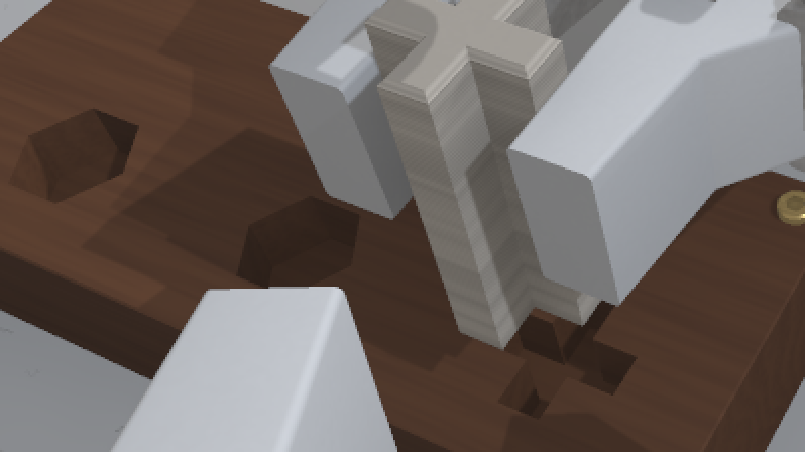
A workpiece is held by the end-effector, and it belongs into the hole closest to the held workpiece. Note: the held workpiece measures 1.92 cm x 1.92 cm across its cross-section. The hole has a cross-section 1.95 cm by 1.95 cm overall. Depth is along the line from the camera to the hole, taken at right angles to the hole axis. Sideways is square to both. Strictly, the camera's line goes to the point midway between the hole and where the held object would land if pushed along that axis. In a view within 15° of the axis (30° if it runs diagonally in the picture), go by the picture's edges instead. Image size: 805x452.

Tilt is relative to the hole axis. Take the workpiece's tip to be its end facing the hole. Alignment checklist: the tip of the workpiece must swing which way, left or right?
right

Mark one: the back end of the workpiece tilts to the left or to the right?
right

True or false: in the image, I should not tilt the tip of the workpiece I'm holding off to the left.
True

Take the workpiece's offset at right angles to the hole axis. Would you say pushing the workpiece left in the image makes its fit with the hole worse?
Yes

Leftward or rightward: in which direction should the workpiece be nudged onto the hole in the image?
Rightward

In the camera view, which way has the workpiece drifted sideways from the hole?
To the left
